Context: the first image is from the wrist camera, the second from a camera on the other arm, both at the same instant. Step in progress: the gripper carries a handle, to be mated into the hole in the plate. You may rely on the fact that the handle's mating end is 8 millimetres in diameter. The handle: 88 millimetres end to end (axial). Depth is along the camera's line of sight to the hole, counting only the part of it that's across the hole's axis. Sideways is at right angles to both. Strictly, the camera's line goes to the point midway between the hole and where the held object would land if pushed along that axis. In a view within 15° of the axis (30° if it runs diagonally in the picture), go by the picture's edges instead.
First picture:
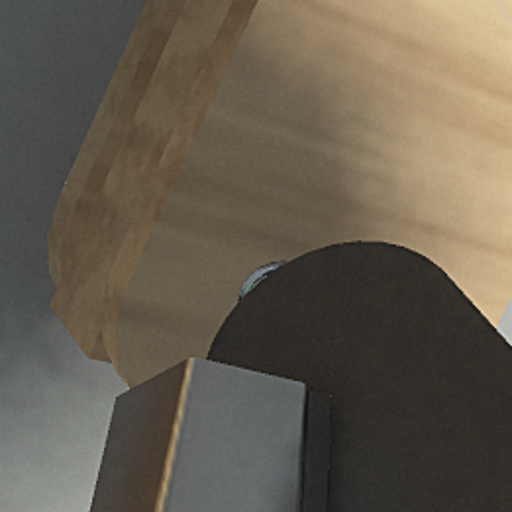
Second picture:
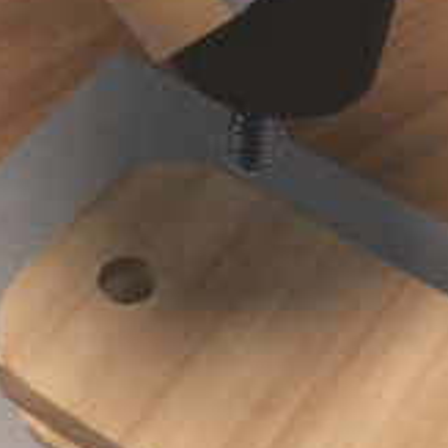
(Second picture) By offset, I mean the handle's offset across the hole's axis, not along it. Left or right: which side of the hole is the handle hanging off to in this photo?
right

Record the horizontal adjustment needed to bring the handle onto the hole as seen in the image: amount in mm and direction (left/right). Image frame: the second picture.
16.4 mm left

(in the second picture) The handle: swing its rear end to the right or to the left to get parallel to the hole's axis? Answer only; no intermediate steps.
Left

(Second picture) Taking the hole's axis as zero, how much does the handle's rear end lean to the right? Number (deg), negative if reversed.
3.4

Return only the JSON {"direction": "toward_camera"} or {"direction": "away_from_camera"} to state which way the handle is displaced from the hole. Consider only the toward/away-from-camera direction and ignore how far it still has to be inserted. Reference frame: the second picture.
{"direction": "away_from_camera"}

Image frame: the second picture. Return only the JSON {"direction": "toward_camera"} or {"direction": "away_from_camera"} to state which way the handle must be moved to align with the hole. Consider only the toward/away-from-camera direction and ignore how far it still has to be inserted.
{"direction": "toward_camera"}

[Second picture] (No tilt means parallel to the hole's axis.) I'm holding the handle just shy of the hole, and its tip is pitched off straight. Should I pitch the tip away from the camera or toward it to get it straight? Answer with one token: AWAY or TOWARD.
AWAY

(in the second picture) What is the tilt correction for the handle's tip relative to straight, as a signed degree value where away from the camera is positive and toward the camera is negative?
+5.3°
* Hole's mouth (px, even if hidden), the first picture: (326, 335)
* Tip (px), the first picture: (274, 296)
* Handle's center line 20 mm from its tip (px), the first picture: (355, 394)
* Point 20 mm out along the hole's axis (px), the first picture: (418, 426)
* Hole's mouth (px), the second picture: (127, 280)
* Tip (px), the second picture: (249, 156)
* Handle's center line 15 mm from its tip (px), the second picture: (270, 60)
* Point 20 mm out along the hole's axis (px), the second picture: (124, 185)
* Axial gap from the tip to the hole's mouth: 13.9 mm
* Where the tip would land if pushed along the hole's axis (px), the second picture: (239, 223)
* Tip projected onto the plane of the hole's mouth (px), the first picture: (214, 236)

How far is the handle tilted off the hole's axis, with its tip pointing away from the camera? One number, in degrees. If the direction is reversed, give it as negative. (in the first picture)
5.7

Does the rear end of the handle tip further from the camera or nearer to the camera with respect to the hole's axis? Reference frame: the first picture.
Nearer
